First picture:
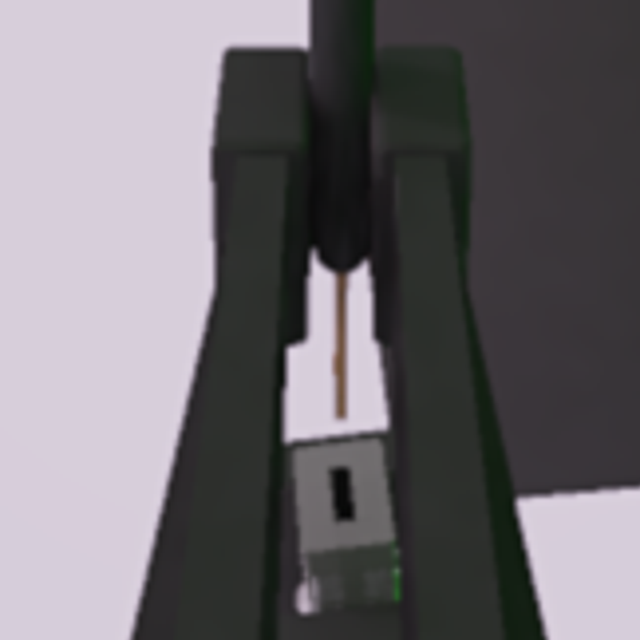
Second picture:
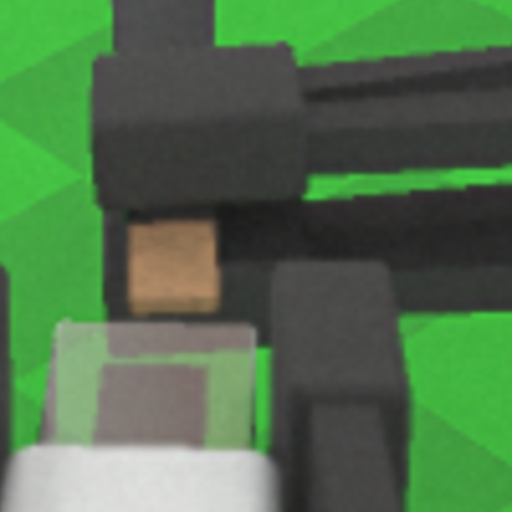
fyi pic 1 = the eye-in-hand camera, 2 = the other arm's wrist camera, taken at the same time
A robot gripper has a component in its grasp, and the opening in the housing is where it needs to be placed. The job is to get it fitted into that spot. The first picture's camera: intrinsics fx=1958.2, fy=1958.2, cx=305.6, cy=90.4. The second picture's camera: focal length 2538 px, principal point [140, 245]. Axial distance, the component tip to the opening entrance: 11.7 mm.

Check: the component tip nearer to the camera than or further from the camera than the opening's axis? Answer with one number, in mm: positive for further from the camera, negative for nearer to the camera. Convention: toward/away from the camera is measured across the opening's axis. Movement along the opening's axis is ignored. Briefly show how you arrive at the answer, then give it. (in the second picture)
The second picture: tip at [174, 305], opening at [155, 376]
The first picture: tip at [340, 399], opening at [342, 493]
Let g be the gap along the axis, d the offset away from the second picture's camera, and s the offset to the right in the second picture
s ≈ 1.0 mm
In the second picture it looks 5.1 mm out along the axis: 0.5 g - 0.87 d = 5.1
In the first picture it looks 7.9 mm out along the axis: 0.73 g + 0.03 d - 0.68 s = 7.9
Solving: g = 11.7 mm, d = 0.9 mm
Answer: 0.9
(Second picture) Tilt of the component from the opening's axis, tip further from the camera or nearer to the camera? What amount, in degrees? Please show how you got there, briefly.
Tip at [174, 305]
50 mm back along its center line: [166, 91]
If it were straight, that would be at [194, 36]
The difference has a component of 55.8 px further from the camera
At about 10.44 px/mm, that's 55.8 / 10.44 = 5.3 mm
Its tail end leans asin(5.3 / 50) = 6° that way, so its tip points nearer to the camera
Answer: 6 degrees nearer
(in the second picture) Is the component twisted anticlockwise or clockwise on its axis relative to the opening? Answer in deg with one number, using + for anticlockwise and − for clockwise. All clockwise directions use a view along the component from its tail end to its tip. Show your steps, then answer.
Across its tip, its midline runs from [131, 307] to [218, 303]
Matched to the opening, that would run from [130, 305] to [218, 305]
So it's rolled about 3° clockwise
Answer: -3
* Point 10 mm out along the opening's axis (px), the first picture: [331, 407]
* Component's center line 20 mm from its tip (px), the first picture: [340, 199]
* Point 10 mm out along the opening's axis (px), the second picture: [161, 305]
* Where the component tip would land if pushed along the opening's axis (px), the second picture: [168, 388]
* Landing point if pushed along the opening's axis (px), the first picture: [352, 499]
